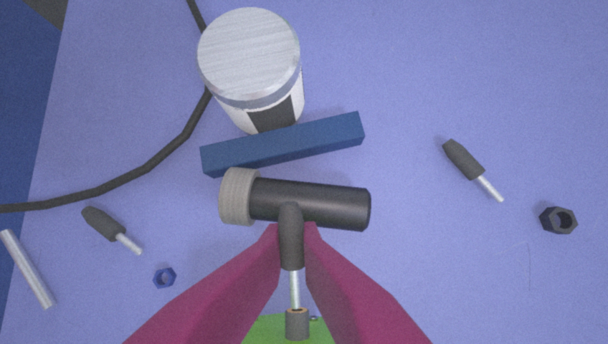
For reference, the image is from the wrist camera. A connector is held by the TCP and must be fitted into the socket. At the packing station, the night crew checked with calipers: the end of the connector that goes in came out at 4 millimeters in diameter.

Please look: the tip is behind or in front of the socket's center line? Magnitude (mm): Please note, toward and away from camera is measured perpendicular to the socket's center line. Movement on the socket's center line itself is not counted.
2.4 mm in front
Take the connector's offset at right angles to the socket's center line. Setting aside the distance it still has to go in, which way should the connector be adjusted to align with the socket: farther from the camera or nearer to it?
Farther
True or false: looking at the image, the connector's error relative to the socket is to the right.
False
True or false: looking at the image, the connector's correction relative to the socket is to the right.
True
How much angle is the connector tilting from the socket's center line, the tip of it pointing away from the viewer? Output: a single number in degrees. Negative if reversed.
21.5
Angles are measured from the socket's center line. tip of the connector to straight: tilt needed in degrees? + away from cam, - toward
-21.5°
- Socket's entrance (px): (297, 309)
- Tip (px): (295, 306)
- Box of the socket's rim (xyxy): [291, 308, 303, 311]
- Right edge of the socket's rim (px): (303, 309)
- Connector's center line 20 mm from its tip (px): (292, 259)
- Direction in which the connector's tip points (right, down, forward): [0.05, 0.98, 0.17]
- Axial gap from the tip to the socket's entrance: 1.7 mm
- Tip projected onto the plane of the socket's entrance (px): (295, 311)
